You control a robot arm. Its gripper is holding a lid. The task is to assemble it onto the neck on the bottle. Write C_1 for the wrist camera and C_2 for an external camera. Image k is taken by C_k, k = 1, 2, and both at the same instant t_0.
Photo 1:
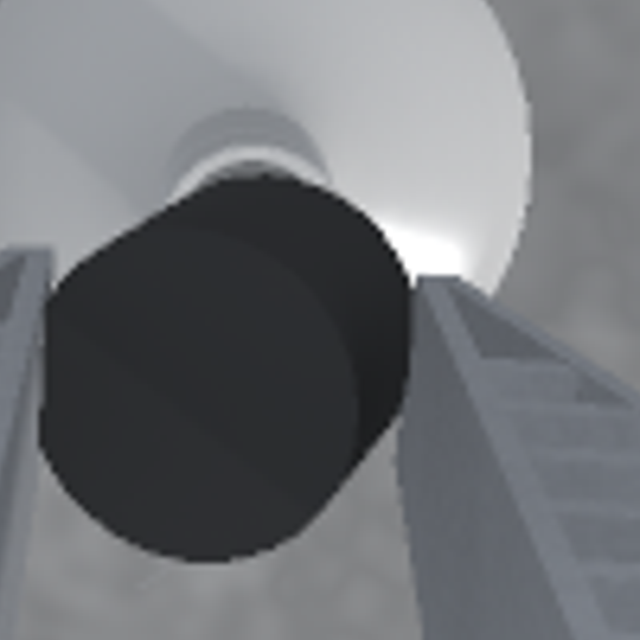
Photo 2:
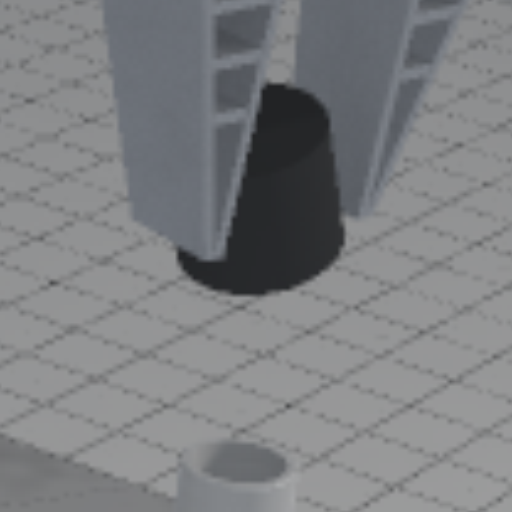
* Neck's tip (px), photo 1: x=252, y=235
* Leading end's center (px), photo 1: x=270, y=326
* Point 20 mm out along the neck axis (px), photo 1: x=260, y=295
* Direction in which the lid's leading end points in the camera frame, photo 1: [0.33, -0.27, 0.90]
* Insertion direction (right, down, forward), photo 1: [0.01, -0.30, 0.96]
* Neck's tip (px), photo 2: x=239, y=462
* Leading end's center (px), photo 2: x=261, y=246
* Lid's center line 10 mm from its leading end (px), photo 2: x=251, y=183
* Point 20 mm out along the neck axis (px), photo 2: x=254, y=322
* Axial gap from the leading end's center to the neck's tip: 30.6 mm
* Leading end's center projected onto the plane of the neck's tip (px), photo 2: x=238, y=460
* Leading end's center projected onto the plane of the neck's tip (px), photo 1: x=256, y=229

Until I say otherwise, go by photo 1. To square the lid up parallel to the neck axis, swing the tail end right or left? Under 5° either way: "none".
Right

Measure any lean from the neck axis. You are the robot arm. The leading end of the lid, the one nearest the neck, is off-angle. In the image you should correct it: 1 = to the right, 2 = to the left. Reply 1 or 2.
2

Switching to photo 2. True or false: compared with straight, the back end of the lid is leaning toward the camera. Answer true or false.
true

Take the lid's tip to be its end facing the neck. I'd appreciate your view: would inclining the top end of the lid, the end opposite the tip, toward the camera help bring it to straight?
No
